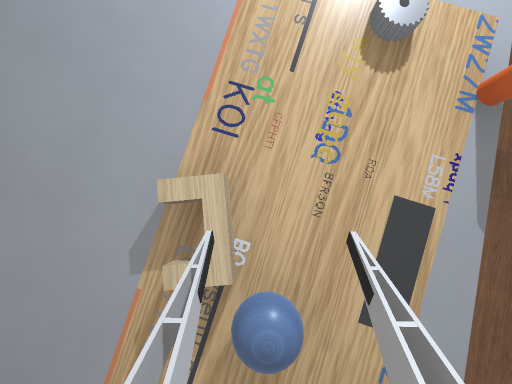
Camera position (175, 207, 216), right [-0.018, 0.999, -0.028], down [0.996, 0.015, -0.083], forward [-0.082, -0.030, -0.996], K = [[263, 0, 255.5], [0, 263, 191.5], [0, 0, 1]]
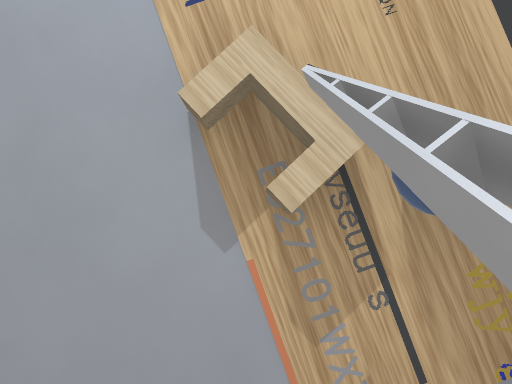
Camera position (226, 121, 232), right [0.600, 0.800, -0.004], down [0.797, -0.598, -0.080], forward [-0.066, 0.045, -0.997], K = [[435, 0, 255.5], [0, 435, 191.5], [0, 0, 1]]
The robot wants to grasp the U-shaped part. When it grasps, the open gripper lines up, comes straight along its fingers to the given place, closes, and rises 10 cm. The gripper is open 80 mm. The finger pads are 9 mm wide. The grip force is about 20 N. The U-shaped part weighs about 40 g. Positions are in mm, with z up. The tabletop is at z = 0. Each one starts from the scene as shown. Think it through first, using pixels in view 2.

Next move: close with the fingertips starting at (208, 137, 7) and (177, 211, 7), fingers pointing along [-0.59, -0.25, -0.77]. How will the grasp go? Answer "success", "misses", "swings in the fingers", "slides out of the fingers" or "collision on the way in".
Open fingertips: (261, 180) and (337, 51)
Their height above the table: 7 mm
Way in: a finger hits the U-shaped part at (302, 202).
Answer: collision on the way in

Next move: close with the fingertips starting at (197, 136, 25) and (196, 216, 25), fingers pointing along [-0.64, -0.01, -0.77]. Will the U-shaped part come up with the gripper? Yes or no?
Open fingertips: (246, 160) and (376, 61)
Their height above the table: 25 mm
Way in: clear.
The fingers overlap it by 7 mm from their tips.
Width at the pads: 17 mm
Once gripped, the pads press on it about 5° from head-on.
Weight: about 40 g
Center of mass: (277, 117)
The pads can hold that.
Answer: Yes

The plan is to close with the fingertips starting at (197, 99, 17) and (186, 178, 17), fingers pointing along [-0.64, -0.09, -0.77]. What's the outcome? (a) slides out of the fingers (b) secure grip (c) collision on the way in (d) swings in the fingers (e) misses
Open fingertips: (185, 207) and (299, 95)
Their height above the table: 17 mm
Way in: a finger hits the U-shaped part at (323, 107).
Answer: c
